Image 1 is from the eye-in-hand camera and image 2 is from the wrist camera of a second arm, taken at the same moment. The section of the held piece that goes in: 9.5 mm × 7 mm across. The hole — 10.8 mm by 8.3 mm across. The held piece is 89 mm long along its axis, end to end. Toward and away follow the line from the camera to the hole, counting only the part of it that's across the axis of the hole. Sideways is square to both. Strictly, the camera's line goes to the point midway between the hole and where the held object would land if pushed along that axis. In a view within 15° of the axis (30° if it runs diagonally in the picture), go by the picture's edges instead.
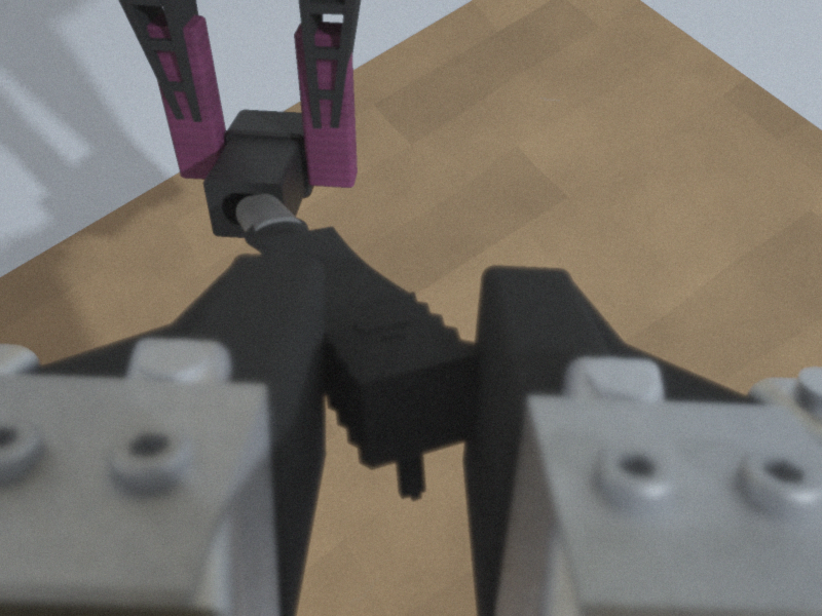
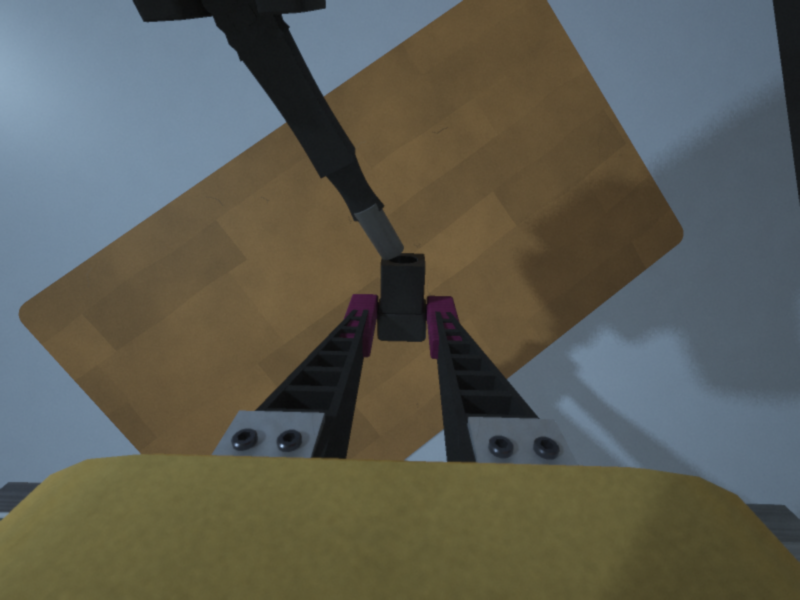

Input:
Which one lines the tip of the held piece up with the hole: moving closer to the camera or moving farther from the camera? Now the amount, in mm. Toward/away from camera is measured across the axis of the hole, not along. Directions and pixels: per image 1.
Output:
Farther, 4 mm

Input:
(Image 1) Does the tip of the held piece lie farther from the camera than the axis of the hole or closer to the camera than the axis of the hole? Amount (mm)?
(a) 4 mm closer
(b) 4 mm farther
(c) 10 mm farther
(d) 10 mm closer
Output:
a

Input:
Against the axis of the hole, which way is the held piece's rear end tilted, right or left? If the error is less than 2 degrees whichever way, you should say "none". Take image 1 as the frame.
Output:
Right

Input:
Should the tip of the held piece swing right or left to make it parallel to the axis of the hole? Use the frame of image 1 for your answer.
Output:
Right

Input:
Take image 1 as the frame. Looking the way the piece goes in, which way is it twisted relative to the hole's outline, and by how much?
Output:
Counterclockwise, 3°

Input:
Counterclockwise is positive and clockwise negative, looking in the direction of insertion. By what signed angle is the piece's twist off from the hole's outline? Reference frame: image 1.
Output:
+3°

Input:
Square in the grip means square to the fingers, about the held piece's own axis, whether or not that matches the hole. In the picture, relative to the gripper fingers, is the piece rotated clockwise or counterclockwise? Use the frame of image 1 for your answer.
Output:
It's rotated counterclockwise.

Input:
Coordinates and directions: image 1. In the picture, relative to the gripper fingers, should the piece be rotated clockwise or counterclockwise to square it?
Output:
It should be rotated clockwise.

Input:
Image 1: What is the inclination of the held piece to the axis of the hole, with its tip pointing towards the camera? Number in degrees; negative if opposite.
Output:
-29

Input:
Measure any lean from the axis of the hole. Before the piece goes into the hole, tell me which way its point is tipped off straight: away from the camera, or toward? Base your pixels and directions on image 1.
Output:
Away
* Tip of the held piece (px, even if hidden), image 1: x=258, y=211
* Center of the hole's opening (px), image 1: x=246, y=211
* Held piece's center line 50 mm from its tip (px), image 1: x=319, y=285
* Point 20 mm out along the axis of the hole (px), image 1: x=219, y=266
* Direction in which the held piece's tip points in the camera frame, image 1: [-0.38, -0.33, 0.86]
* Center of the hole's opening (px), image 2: x=403, y=259
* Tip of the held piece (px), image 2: x=392, y=252
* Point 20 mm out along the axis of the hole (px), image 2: x=404, y=206
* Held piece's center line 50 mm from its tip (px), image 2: x=316, y=127
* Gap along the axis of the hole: 4 mm
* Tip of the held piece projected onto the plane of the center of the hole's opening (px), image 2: x=392, y=261
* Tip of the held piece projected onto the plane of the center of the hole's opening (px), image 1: x=262, y=202

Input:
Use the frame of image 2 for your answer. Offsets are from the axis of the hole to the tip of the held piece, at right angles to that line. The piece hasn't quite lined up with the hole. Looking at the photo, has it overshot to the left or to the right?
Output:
It has overshot to the left.

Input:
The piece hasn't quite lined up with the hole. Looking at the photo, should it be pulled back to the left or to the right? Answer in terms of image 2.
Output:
It should be pulled back to the right.

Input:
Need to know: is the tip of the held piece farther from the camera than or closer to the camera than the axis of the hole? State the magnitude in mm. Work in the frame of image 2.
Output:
Closer, 2 mm

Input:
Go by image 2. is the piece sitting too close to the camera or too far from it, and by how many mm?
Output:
too close to the camera, 2 mm
